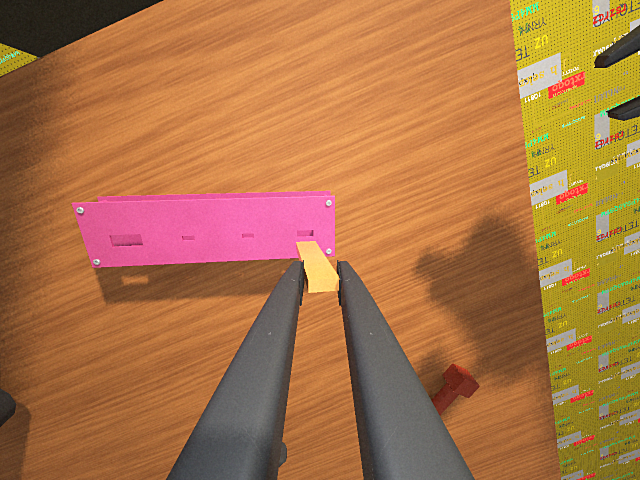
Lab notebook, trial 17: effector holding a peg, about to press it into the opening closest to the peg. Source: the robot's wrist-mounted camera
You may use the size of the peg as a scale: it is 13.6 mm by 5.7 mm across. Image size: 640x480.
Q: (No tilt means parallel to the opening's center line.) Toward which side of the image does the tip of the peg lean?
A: Left

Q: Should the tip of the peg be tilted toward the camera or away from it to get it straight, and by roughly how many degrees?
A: Toward the camera, 6°

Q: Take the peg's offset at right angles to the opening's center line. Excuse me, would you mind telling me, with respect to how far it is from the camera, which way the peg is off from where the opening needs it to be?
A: Too near the camera

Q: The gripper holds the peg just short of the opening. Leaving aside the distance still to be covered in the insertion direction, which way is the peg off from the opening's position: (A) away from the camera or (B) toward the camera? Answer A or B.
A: B
